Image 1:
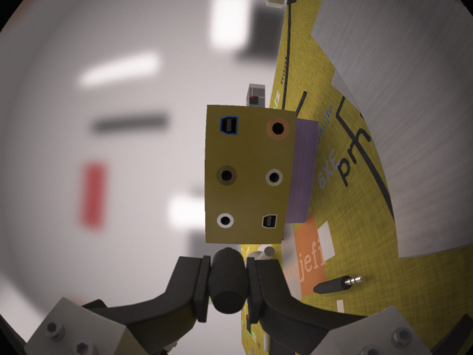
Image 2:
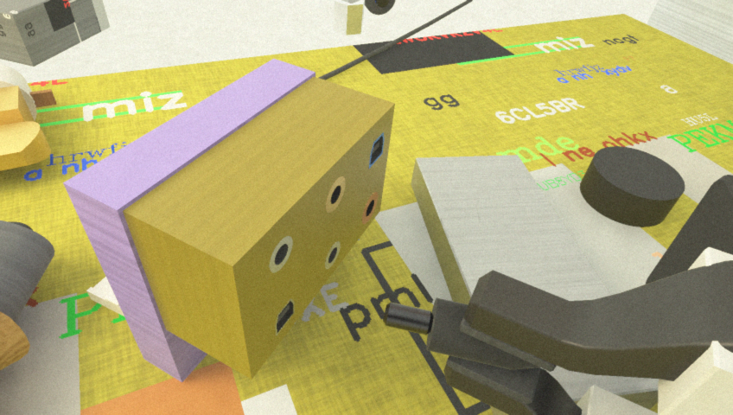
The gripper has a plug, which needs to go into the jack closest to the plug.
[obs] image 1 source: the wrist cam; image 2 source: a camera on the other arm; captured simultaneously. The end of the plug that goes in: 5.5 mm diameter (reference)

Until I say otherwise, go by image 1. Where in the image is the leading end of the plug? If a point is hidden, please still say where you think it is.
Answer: [228, 252]
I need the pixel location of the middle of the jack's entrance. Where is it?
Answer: [225, 220]
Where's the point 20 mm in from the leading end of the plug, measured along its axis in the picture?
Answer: [228, 273]
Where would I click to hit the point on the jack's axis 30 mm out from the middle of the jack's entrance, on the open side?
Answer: [223, 251]
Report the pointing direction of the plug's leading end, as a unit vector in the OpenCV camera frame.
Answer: [-0.07, 0.04, 1.00]
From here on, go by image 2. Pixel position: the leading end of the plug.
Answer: [384, 313]
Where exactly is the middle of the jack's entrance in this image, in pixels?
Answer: [281, 254]
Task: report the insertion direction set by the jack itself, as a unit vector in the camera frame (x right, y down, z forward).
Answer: [-0.88, -0.36, 0.29]
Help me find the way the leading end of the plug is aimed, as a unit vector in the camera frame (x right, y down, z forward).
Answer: [-0.98, -0.20, 0.09]
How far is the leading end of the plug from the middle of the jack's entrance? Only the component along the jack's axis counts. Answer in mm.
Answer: 29 mm
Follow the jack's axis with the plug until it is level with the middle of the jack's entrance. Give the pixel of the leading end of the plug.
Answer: [279, 262]
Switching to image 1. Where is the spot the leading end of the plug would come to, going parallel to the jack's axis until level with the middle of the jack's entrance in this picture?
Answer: [229, 222]
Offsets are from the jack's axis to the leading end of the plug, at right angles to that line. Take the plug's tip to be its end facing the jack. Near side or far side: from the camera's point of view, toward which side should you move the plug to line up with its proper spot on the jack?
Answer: Near side
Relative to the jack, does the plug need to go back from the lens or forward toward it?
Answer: Forward toward the lens, 1 mm.
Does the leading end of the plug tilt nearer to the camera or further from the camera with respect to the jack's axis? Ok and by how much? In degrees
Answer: 16° further
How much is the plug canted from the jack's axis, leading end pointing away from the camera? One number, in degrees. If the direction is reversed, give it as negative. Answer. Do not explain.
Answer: 16
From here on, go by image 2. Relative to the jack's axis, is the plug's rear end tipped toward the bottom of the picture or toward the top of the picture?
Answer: up
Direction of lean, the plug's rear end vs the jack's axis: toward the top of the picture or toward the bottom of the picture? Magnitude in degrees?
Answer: 13° up
